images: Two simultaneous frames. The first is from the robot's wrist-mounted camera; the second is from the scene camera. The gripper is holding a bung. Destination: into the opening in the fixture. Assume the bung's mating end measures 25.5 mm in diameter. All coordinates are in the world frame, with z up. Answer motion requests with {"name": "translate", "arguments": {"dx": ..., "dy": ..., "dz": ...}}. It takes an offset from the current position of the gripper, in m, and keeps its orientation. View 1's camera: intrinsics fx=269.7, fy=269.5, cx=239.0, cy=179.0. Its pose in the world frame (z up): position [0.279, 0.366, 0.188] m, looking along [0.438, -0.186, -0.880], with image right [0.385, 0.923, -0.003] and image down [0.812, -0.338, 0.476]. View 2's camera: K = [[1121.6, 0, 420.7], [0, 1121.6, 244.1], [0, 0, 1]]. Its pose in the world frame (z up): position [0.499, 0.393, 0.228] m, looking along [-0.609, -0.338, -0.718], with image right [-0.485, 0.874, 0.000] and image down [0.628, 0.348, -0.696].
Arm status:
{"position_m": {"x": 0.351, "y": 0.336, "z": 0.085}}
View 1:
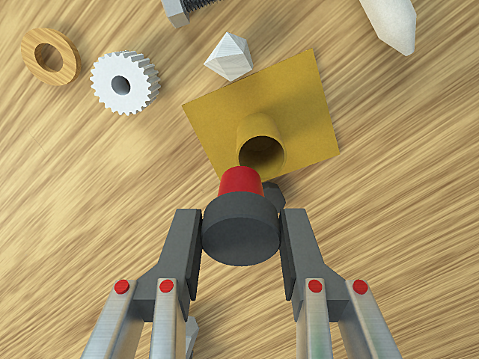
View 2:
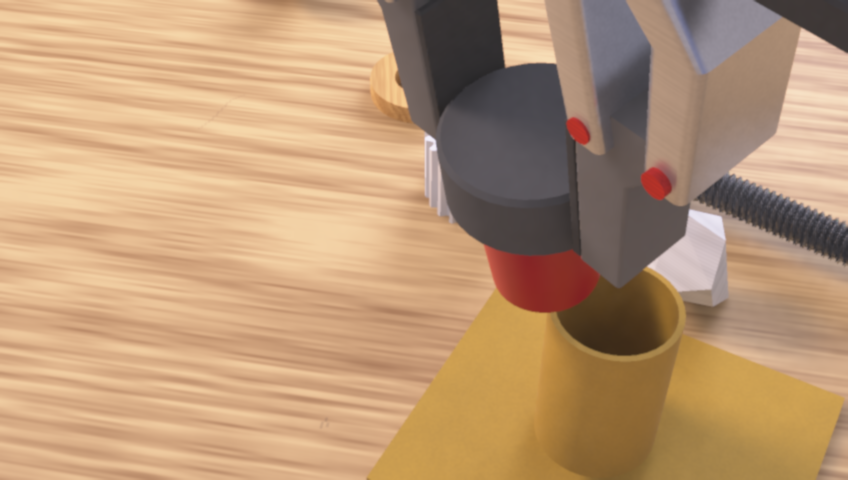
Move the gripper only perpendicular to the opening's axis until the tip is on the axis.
{"name": "translate", "arguments": {"dx": -0.005, "dy": 0.015, "dz": 0.000}}
